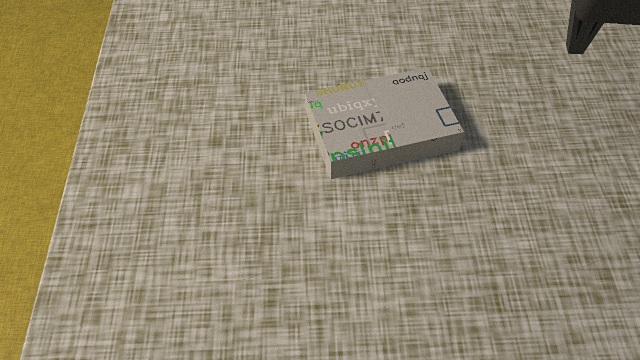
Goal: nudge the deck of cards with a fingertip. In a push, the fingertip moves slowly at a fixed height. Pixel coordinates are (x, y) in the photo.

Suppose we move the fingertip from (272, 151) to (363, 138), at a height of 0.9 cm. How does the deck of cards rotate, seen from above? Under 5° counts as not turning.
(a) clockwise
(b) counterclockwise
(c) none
b
